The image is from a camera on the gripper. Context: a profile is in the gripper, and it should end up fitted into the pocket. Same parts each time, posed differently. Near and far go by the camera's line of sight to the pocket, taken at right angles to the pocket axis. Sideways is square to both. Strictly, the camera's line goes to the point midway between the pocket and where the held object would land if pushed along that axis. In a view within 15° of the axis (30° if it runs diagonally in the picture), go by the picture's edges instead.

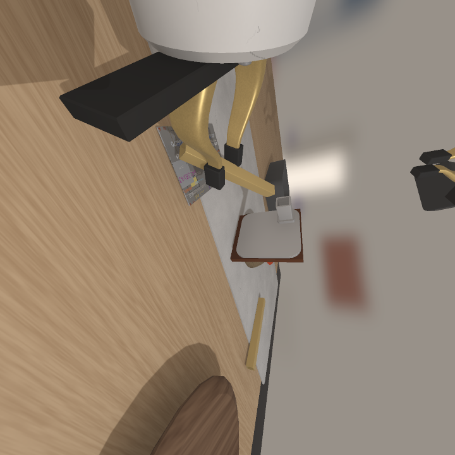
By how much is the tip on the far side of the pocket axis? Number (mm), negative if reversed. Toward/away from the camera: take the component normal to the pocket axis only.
4.2
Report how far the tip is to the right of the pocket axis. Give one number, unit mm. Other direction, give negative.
-9.8
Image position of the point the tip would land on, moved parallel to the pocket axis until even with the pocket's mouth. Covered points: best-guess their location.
[273, 201]
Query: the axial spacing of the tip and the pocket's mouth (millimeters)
14.0 mm

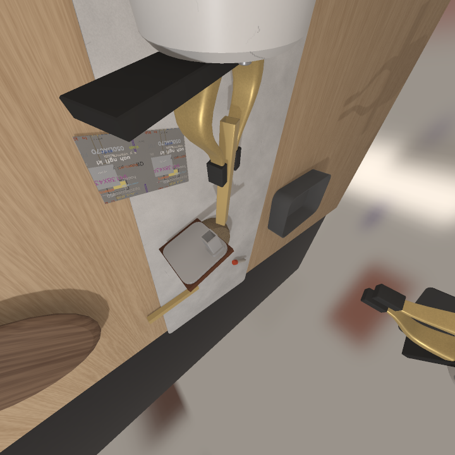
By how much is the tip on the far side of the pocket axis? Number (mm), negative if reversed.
7.1
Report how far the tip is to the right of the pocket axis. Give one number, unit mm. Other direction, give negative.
19.6
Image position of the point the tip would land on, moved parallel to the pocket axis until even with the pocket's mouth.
[222, 223]
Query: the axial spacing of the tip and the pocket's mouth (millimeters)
4.1 mm

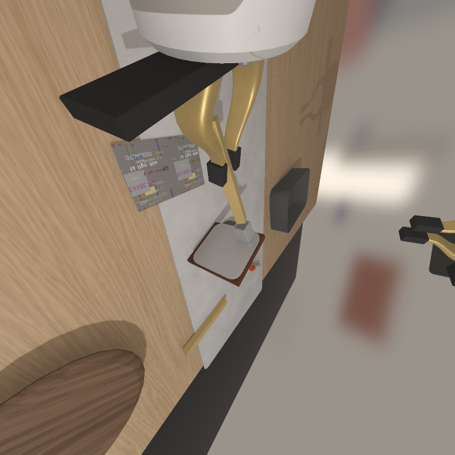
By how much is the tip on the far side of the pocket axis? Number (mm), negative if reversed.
2.0
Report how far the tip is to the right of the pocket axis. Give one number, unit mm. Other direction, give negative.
1.6
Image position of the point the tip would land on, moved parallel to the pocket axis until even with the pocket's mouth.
[242, 223]
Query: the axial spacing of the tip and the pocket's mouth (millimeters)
4.7 mm

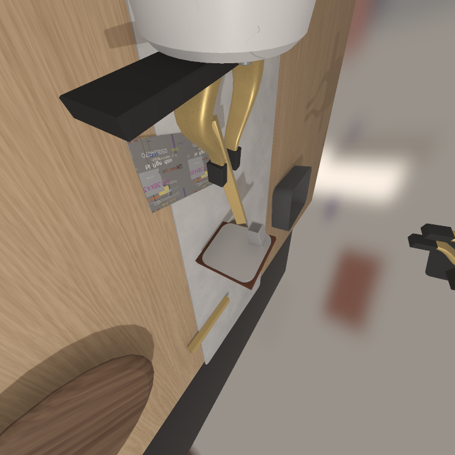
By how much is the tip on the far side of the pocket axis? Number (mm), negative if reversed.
8.4
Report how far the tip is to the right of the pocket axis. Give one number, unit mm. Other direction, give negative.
-11.7
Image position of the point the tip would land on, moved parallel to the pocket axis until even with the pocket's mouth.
[242, 224]
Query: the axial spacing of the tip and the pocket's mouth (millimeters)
7.3 mm
